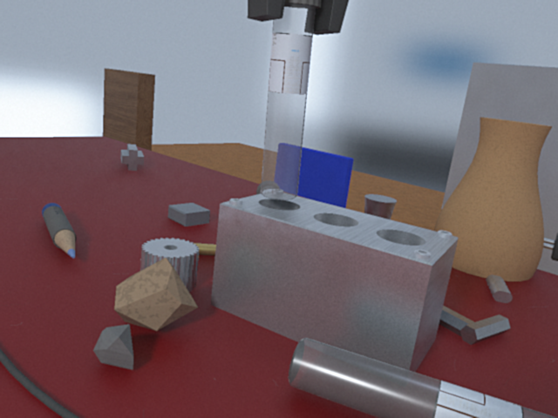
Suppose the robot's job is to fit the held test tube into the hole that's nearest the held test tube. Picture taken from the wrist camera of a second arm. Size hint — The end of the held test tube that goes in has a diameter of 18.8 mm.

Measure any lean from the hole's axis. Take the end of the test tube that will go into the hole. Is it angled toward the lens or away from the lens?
Away from the lens
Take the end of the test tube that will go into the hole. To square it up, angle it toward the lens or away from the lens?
Toward the lens
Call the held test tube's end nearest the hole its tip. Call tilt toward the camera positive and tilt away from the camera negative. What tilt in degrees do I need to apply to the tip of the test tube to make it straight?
+4°
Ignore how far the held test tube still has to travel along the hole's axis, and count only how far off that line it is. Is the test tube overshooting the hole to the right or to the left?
left
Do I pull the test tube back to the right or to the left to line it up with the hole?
right
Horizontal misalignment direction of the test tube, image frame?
left
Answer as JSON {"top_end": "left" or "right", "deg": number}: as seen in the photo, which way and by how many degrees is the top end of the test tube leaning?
{"top_end": "left", "deg": 2}
